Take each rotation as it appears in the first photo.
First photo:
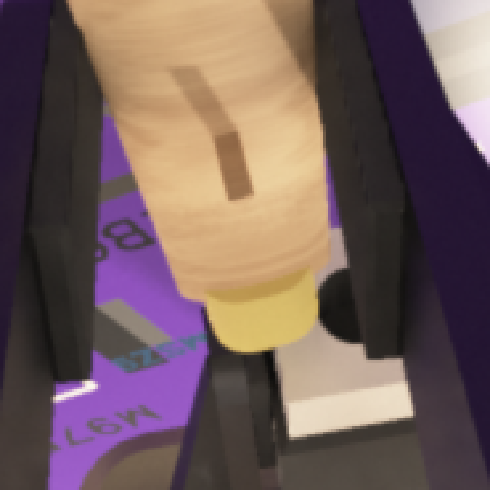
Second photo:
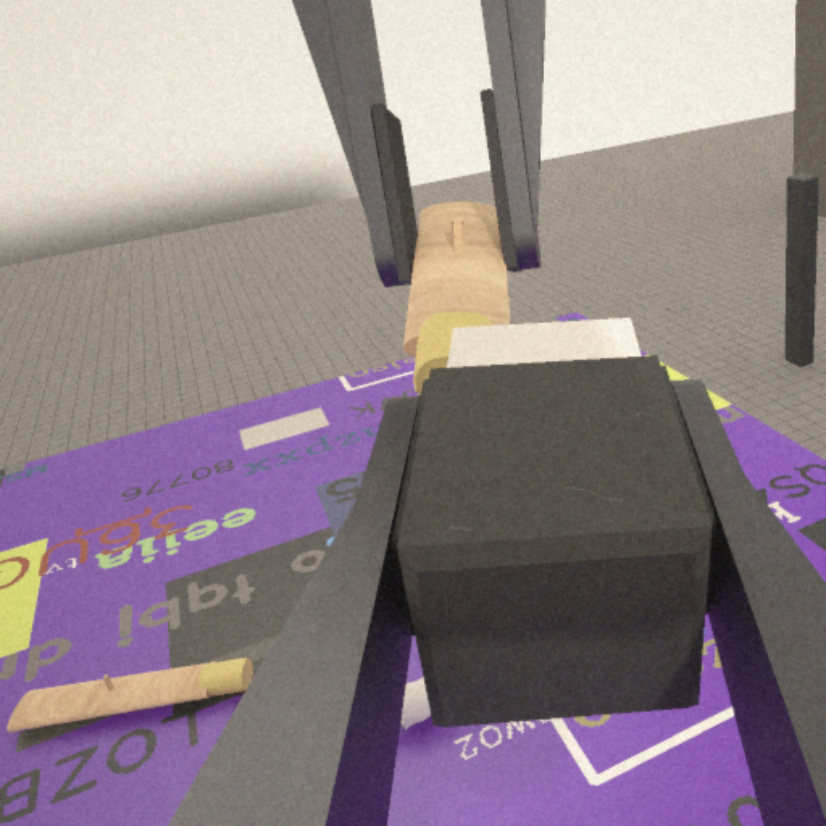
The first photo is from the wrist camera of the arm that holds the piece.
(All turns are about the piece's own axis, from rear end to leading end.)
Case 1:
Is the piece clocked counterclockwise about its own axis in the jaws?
yes
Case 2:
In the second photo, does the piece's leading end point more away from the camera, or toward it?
toward
